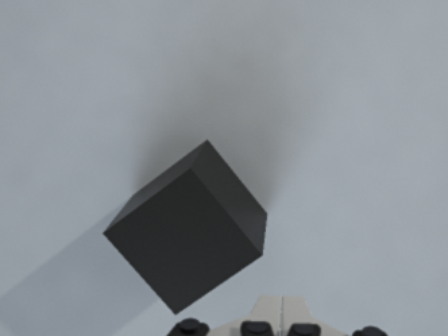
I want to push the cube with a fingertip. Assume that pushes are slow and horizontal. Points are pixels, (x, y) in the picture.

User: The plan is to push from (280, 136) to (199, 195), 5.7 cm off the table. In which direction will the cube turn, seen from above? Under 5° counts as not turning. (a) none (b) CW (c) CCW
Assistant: c
